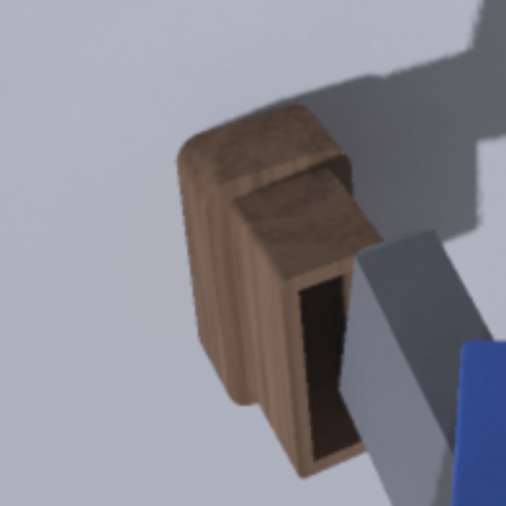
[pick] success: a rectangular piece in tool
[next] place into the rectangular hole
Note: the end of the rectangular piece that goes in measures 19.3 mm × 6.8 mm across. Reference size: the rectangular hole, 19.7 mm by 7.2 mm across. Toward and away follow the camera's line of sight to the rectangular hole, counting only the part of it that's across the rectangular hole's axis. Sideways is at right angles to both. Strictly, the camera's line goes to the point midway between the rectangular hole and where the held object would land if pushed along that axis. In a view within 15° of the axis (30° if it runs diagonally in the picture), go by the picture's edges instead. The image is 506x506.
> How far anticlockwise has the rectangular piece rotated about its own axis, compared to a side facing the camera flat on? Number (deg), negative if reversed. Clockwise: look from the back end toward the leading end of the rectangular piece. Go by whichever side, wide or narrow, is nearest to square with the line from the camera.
-19
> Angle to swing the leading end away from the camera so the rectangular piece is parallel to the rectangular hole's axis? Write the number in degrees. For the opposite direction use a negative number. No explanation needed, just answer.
16
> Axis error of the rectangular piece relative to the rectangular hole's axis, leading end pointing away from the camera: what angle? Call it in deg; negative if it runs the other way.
-16
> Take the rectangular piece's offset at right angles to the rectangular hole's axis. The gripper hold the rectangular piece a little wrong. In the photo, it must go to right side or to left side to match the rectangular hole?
Left side
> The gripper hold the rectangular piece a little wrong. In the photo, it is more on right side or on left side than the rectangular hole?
Right side
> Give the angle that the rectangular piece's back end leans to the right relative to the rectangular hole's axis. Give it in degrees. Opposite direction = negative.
-8
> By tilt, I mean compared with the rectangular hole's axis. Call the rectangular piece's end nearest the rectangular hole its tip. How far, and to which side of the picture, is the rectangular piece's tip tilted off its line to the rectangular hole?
8° to the right
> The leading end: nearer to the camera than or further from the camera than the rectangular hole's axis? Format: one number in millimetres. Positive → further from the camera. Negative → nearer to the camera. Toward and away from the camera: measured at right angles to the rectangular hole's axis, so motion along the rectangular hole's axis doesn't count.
-8.8
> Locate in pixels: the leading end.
[379, 301]
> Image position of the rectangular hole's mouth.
[343, 364]
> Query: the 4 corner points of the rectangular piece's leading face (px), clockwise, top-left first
[362, 248], [412, 231], [394, 348], [347, 365]
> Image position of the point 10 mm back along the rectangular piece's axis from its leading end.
[429, 402]
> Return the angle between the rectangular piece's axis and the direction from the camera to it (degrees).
61
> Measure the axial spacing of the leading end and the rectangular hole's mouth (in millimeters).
5.1
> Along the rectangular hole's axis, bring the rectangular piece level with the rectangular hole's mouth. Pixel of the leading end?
[354, 266]
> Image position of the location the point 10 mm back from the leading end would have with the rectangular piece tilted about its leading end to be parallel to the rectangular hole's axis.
[433, 376]
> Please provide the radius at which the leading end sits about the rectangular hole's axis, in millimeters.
10.4
